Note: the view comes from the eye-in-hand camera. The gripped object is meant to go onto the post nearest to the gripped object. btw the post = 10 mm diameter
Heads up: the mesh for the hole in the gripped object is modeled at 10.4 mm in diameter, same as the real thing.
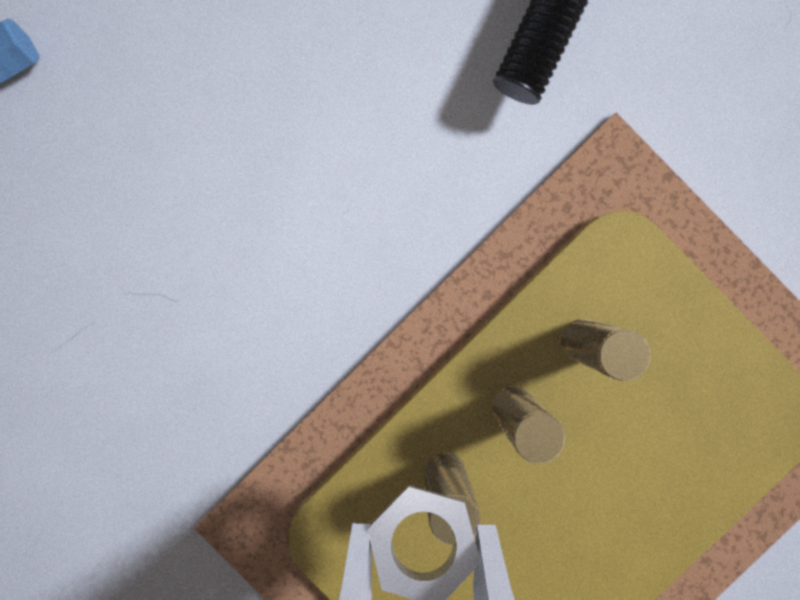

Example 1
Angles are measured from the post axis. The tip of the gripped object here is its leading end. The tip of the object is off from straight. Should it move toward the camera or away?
toward

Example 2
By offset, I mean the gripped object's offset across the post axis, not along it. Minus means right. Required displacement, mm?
-6.1 mm

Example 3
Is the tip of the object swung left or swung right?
It's swung left.

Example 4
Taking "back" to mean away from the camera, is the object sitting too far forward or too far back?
too far forward

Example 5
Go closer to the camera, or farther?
Farther.

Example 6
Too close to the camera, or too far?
Too close.
